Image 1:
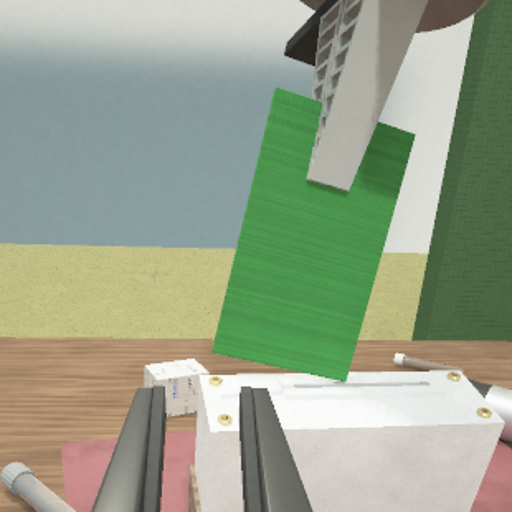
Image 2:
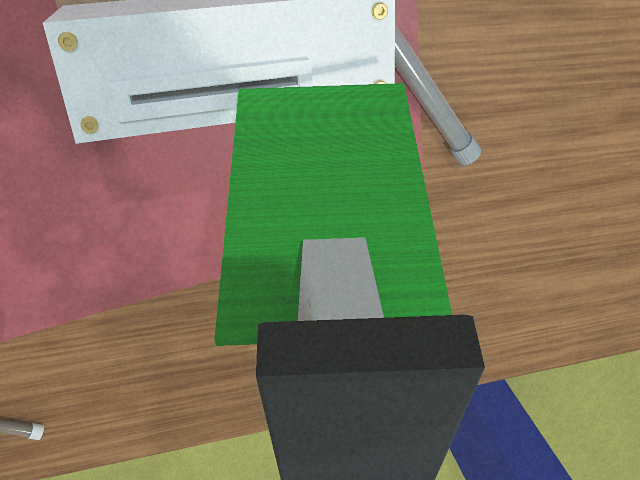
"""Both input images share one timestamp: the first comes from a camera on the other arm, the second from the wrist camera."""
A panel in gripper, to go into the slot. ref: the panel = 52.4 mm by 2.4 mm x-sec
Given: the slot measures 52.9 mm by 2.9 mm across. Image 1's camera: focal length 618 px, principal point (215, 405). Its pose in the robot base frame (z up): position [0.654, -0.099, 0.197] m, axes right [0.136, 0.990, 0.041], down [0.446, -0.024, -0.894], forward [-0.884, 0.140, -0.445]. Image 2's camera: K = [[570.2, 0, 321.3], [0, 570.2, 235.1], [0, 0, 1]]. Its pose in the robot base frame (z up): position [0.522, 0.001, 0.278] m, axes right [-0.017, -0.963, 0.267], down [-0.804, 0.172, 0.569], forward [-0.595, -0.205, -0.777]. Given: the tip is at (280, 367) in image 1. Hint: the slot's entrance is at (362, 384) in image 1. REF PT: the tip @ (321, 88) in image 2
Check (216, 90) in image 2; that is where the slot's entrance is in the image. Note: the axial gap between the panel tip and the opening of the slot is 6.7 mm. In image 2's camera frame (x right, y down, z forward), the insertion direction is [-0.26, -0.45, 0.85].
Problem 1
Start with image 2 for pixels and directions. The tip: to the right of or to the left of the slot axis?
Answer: right

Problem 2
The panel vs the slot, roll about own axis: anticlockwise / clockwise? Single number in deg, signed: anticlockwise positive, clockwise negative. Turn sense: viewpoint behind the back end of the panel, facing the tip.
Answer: 1

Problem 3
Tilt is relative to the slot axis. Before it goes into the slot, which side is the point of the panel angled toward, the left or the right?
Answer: It's angled toward the right.

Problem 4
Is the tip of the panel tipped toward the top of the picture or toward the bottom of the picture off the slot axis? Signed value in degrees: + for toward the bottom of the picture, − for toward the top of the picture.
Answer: -23

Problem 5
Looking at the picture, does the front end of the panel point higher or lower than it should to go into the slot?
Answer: higher
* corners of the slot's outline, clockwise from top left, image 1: (293, 383), (427, 380), (430, 384), (295, 387)
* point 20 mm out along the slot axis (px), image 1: (373, 337)
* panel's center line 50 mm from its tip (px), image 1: (316, 230)
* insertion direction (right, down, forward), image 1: [-0.06, 0.82, 0.56]
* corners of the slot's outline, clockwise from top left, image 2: (129, 96), (297, 76), (298, 85), (131, 105)
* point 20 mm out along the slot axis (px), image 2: (224, 106)
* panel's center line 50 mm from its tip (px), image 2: (327, 204)
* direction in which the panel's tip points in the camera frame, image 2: [-0.03, -0.77, 0.64]
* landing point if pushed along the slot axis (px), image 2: (316, 83)
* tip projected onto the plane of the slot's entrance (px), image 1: (278, 383)
